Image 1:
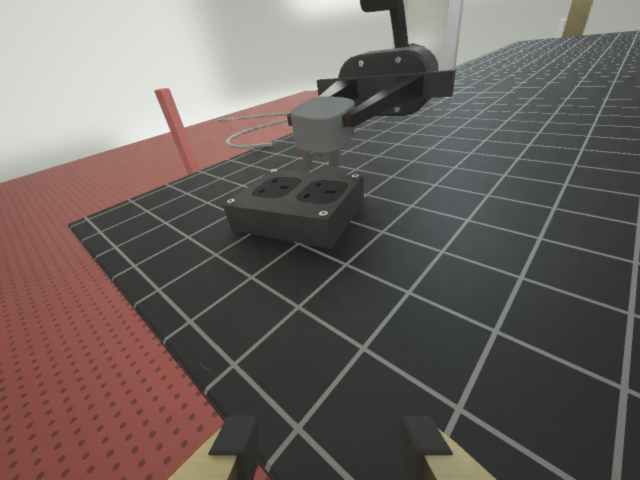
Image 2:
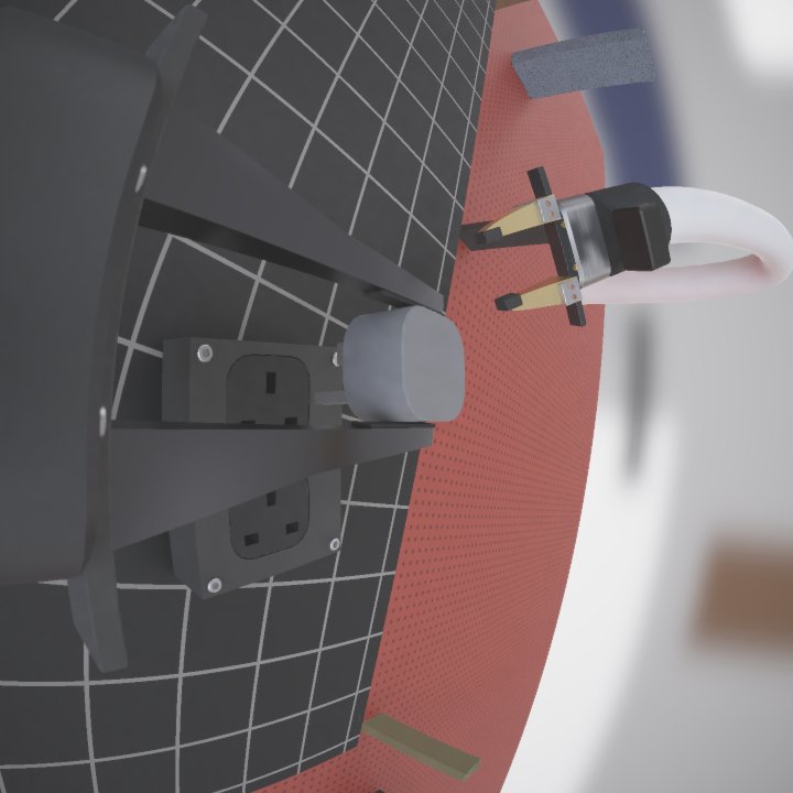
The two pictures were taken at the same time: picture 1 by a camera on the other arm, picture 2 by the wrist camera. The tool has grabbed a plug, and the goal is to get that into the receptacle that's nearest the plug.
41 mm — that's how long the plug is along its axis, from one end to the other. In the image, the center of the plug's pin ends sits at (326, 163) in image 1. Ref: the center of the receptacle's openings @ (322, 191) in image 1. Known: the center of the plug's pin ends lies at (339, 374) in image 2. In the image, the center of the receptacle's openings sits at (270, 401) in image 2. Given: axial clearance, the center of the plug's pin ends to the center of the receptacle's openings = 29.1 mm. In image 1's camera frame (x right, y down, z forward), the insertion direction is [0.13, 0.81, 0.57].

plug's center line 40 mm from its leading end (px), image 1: (323, 108)
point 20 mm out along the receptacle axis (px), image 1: (319, 168)
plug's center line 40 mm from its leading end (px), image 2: (434, 365)
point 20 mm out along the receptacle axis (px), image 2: (302, 405)
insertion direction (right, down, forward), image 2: [-0.80, -0.06, 0.59]
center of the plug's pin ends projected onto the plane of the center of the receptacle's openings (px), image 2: (290, 372)
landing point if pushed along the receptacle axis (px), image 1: (330, 197)
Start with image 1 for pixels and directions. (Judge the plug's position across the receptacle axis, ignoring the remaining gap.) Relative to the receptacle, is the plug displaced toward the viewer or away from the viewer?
Toward the viewer
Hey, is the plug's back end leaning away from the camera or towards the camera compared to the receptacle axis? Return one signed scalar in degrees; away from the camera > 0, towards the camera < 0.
-7
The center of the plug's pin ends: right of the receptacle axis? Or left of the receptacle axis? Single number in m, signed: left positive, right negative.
-0.006
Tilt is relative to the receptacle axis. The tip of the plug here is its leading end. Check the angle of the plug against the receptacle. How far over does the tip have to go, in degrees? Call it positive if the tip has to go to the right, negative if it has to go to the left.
+3°
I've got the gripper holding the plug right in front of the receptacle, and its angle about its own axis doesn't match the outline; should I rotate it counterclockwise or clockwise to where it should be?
Rotate it 4° counterclockwise.
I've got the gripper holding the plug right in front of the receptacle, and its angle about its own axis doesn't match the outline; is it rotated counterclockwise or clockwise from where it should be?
It's rotated 4° clockwise from where it should be.
